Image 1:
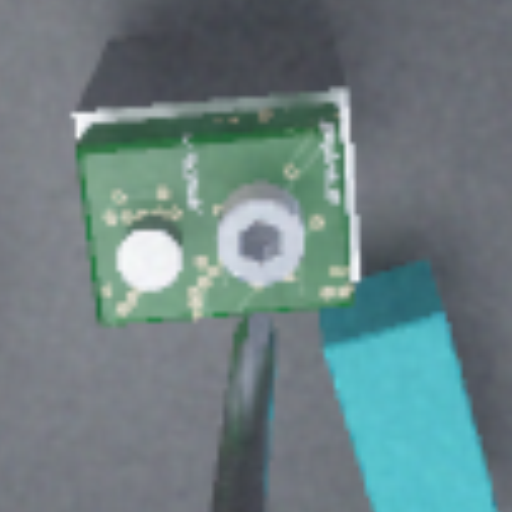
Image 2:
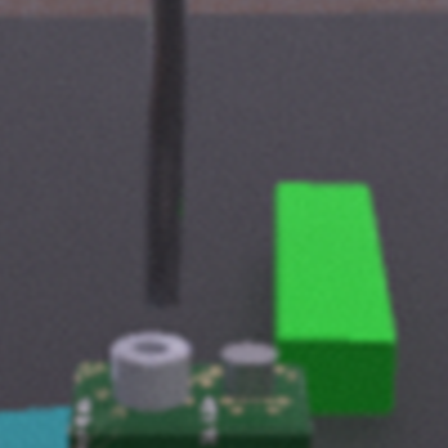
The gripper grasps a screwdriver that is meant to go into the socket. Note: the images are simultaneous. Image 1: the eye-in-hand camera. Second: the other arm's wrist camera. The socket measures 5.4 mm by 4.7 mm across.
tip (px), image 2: (162, 303)
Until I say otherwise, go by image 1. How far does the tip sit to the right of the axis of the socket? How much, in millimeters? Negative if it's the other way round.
-1
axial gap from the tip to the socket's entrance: 3 mm
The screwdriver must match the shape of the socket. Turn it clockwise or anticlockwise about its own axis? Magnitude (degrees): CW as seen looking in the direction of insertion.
Hard to tell from this view: somewhere between 27° clockwise and 3° anticlockwise. A closer look or another angle would help.
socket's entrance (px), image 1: (260, 243)
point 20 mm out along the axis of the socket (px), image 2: (149, 202)
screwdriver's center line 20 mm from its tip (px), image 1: (249, 398)
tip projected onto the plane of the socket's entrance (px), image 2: (162, 322)
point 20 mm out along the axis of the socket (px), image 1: (261, 309)
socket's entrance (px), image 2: (151, 347)
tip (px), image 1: (256, 329)
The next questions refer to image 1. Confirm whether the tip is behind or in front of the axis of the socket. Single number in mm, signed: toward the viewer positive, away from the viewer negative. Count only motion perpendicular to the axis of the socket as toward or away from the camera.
-9
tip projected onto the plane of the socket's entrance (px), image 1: (256, 320)
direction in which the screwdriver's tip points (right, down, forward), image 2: [-0.10, 0.89, 0.45]
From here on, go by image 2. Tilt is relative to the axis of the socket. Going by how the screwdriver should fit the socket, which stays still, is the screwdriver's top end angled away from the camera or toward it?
The top end is angled 2 degrees toward the camera.
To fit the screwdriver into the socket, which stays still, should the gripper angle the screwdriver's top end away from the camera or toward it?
Angle the top end 2 degrees away from the camera.
